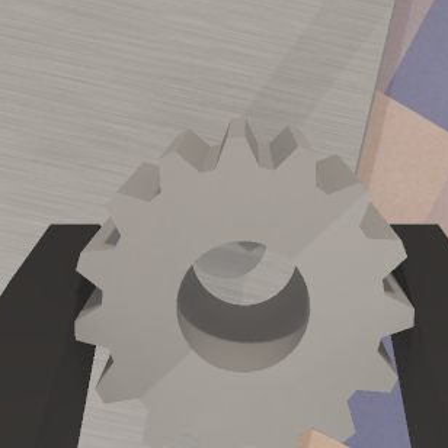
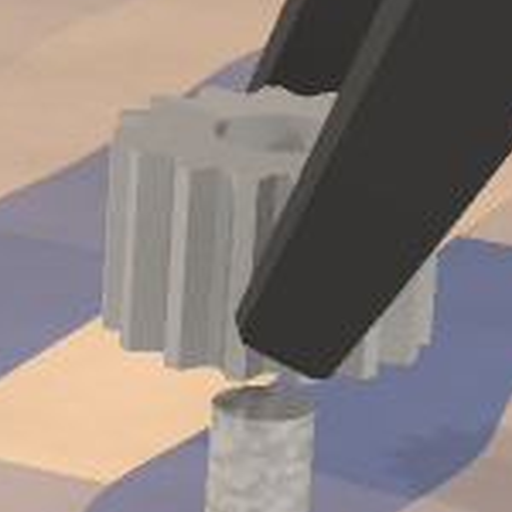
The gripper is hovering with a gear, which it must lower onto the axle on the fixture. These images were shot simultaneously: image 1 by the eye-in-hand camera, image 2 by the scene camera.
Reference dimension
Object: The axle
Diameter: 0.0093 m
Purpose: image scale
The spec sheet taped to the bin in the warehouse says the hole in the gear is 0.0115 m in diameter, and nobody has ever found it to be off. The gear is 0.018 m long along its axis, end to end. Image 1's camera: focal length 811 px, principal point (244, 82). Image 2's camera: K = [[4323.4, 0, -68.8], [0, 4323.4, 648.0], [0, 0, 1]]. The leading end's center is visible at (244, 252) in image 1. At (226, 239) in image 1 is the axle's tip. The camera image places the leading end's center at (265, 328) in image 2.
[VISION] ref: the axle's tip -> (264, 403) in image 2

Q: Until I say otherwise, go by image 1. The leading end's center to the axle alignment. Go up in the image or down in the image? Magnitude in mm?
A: 0.1 mm down

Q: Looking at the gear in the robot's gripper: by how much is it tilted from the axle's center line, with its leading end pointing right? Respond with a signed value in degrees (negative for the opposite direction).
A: 0

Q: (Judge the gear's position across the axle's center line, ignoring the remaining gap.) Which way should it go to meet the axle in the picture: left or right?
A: Left

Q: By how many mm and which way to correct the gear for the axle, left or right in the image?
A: 2.0 mm left

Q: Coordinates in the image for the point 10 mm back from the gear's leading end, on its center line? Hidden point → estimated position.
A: (243, 279)

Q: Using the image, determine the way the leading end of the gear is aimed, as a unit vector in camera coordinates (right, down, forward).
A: [0.00, -0.05, 1.00]

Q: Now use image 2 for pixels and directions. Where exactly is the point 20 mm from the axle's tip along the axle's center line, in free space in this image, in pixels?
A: (278, 189)

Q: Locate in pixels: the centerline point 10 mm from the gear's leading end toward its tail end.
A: (273, 221)

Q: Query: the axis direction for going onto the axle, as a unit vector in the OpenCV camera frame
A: [-0.03, 0.92, 0.39]

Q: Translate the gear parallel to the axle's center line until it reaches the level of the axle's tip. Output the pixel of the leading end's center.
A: (261, 395)

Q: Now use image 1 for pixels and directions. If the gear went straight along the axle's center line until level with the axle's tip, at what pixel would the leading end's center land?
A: (244, 238)

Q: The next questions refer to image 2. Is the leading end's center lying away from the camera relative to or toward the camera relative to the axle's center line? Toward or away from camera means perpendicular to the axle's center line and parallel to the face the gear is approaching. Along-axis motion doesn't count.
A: away
